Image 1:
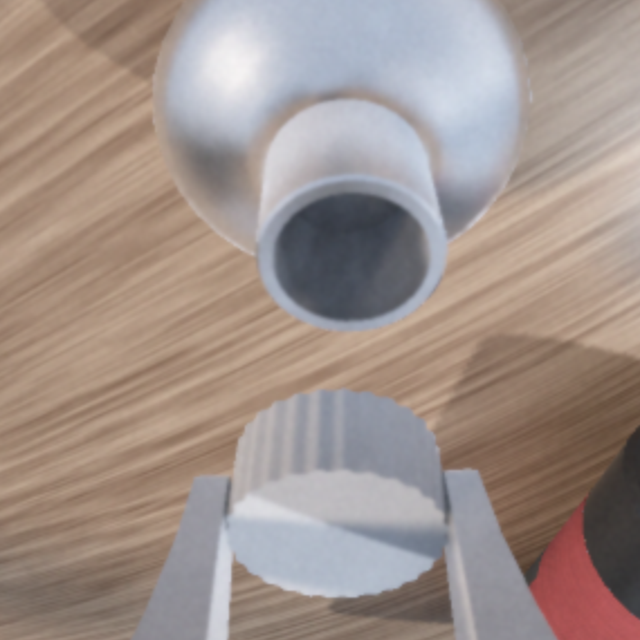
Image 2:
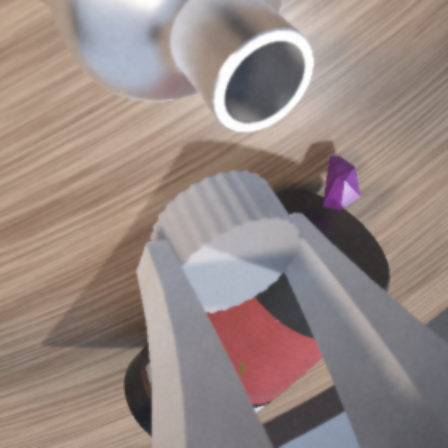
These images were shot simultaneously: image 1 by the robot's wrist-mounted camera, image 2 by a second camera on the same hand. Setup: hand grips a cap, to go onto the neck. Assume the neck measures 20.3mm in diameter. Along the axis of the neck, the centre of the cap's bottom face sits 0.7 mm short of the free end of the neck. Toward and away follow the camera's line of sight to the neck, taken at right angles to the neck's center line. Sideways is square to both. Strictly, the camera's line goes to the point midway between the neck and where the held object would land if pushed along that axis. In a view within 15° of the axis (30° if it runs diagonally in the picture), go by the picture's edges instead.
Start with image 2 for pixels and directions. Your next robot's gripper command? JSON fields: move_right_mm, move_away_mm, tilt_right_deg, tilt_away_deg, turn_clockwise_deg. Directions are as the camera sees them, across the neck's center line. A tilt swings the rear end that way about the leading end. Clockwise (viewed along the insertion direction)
{"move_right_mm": 21.7, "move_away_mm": -22.4, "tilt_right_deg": 0, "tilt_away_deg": 3, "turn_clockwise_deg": 0}
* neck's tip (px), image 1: x=351, y=260
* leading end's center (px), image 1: x=337, y=460
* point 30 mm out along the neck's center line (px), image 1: x=366, y=483
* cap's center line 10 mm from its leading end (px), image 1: x=337, y=520
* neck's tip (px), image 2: x=266, y=83
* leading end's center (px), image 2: x=212, y=220
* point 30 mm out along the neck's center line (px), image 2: x=366, y=203
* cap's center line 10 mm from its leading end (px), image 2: x=231, y=257
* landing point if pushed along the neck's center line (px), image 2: x=211, y=218
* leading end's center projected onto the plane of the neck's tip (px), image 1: x=337, y=456
